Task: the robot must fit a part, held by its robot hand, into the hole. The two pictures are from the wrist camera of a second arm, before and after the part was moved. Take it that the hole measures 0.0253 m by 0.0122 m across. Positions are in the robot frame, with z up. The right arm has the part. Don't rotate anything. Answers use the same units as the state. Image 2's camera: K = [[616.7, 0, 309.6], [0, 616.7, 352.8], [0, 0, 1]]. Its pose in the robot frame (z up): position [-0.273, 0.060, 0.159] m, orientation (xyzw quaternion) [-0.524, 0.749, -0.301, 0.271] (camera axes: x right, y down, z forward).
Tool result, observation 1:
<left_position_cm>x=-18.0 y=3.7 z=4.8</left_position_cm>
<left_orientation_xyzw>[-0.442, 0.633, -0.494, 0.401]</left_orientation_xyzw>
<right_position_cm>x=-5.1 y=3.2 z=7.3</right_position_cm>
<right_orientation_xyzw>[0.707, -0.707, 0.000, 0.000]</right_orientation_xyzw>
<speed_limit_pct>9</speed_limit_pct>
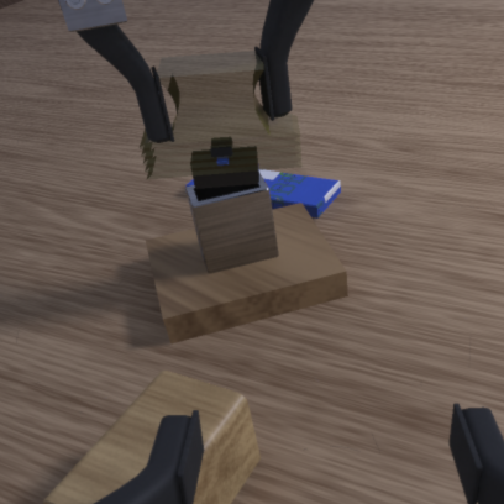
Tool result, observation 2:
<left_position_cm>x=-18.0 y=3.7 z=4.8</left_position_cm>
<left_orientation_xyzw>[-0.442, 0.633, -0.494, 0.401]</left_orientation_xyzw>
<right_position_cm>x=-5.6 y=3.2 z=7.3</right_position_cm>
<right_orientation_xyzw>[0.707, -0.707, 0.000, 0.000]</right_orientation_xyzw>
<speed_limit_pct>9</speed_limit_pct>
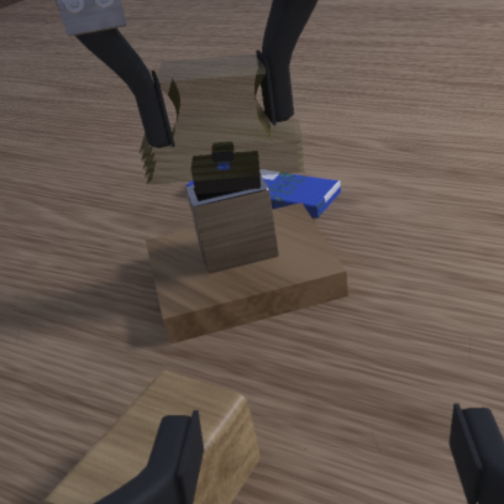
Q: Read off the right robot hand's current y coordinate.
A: 3.2
